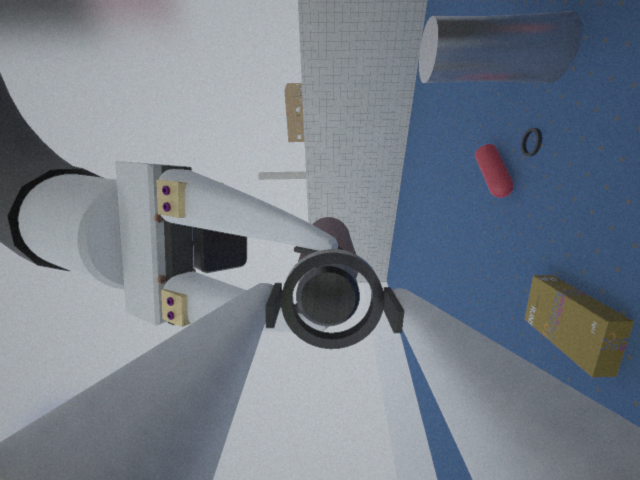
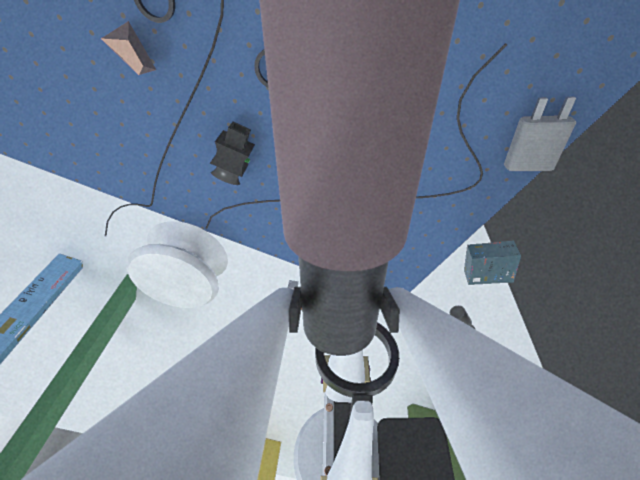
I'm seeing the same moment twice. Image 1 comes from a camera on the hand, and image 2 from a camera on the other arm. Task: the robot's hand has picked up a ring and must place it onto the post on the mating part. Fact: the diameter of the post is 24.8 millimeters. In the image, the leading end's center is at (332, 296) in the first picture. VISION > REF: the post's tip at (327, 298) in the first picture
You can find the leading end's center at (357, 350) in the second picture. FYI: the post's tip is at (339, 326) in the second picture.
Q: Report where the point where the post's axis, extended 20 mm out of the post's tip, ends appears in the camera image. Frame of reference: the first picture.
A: (327, 322)
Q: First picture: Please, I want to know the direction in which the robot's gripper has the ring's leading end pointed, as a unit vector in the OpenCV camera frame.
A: [-0.01, -0.24, 0.97]
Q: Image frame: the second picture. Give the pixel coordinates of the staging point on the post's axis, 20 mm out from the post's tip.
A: (337, 356)
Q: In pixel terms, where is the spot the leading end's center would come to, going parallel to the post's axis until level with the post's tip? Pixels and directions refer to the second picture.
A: (360, 324)
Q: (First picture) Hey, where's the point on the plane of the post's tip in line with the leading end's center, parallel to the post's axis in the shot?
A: (331, 280)
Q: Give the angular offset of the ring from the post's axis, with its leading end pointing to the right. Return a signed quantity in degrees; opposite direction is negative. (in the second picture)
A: 1
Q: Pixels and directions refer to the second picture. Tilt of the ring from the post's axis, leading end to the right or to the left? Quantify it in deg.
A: Right, 1°
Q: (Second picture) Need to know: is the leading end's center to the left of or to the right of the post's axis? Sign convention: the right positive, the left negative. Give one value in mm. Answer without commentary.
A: 7.2
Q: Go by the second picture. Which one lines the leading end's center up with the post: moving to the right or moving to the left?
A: Left
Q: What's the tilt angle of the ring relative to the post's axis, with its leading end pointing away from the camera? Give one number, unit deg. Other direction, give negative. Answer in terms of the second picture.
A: -1
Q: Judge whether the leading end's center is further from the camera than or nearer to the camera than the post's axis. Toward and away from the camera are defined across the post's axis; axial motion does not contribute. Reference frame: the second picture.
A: Further
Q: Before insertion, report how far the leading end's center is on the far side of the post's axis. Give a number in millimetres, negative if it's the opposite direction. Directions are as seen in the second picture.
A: 1.9
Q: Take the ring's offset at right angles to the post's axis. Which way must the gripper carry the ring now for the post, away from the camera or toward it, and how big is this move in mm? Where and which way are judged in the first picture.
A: Away from the camera, 7.3 mm.
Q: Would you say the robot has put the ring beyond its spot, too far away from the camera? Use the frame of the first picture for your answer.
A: No
